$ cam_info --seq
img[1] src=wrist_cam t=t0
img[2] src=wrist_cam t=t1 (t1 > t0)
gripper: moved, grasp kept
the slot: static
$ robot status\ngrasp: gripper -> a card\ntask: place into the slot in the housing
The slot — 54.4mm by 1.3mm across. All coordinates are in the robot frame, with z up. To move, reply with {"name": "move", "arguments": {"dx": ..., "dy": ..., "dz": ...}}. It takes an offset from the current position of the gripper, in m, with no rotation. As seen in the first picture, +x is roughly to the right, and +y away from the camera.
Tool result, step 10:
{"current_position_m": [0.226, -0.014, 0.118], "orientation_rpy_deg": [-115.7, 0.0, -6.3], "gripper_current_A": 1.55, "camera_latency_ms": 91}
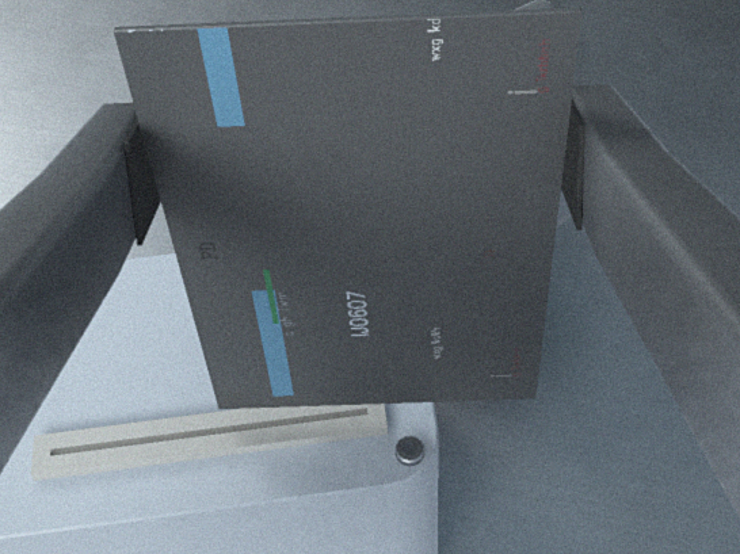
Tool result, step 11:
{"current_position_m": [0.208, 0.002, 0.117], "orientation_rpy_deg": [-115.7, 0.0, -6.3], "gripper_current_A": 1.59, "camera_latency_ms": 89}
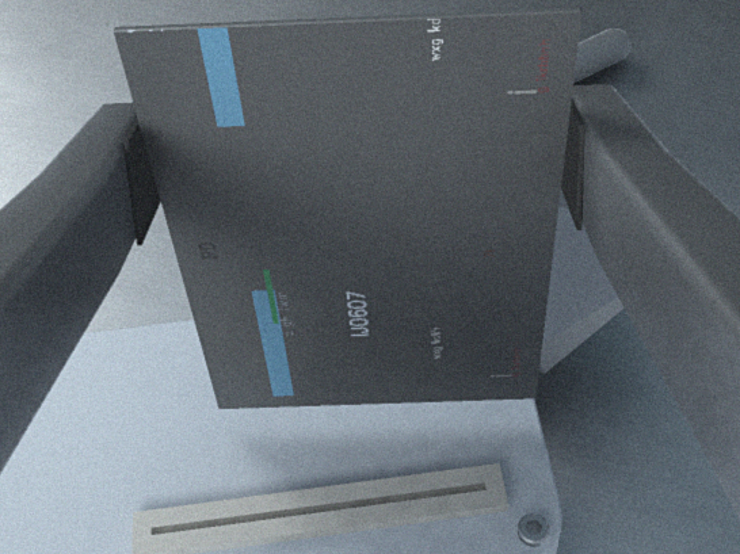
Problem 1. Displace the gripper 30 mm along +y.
{"name": "move", "arguments": {"dx": 0.000, "dy": 0.030, "dz": 0.000}}
